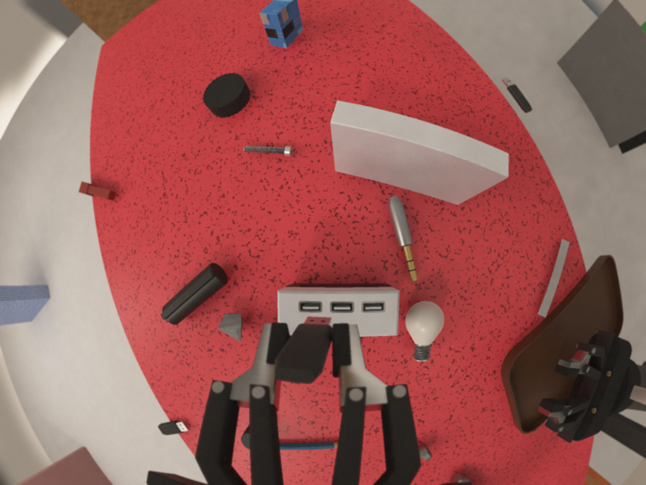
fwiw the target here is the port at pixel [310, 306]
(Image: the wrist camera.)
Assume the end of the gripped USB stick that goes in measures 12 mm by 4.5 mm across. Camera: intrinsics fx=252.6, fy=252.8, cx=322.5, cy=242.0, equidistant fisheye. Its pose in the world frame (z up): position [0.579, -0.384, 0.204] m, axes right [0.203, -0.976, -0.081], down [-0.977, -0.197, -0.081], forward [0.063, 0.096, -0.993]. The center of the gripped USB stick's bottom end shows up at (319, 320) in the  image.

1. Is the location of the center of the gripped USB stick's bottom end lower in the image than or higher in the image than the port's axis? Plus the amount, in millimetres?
lower, 2.3 mm
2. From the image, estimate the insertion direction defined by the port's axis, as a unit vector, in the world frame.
[0.00, 0.00, -1.00]
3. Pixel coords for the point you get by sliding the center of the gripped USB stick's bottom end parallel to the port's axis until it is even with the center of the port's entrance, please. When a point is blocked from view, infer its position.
(323, 310)
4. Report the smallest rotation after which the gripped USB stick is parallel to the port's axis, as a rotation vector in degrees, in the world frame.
[2, 10, 0]
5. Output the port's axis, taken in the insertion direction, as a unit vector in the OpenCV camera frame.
[0.08, 0.08, 0.99]
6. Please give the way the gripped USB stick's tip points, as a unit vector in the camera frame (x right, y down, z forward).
[0.15, -0.07, 0.99]
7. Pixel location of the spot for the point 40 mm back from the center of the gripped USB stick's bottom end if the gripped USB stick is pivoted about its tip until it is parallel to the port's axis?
(308, 346)
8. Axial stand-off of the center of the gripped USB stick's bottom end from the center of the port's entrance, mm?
Hard to tell when looking along the axis: probably 15 to 31 mm. A look from the side would settle it.
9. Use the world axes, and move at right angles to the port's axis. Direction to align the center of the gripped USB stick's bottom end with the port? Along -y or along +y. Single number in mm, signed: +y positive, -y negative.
+8.4
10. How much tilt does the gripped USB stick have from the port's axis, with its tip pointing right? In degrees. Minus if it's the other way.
+4
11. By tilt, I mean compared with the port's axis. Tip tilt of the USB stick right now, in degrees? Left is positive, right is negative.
-4°
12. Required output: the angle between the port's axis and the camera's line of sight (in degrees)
12°
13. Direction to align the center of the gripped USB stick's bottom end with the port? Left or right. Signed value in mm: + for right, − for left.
-8.1
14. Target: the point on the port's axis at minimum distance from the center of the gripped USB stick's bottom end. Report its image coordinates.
(303, 316)
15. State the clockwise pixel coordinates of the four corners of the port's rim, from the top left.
(300, 302), (320, 303), (320, 310), (300, 310)
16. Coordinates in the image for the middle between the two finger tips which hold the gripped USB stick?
(310, 331)
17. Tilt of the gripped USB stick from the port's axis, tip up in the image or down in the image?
up
